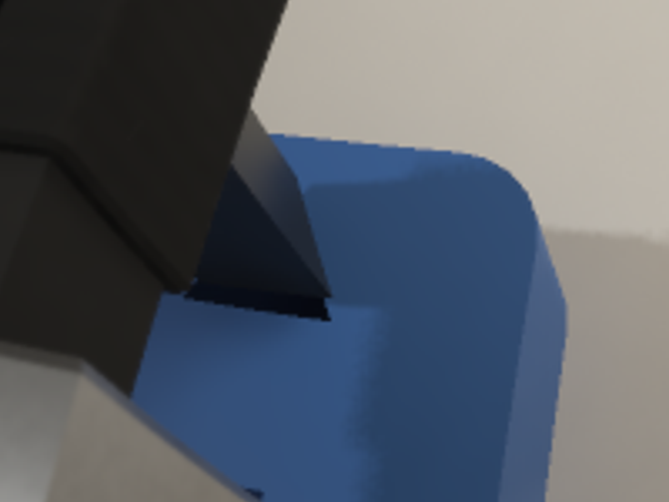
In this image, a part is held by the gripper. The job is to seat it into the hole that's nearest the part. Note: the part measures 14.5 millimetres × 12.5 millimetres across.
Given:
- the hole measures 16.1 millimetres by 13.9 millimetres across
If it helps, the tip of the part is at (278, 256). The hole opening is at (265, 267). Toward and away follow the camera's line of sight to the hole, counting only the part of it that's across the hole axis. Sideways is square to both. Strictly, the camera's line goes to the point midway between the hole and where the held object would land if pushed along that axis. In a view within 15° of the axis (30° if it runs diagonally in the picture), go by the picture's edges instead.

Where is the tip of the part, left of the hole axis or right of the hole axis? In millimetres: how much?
right, 1.7 mm
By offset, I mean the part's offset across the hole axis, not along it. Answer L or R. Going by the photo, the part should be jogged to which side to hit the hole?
L
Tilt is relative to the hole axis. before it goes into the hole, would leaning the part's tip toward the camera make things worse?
yes
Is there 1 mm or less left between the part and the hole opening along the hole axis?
yes
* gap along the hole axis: 0.5 mm
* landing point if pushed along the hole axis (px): (280, 258)
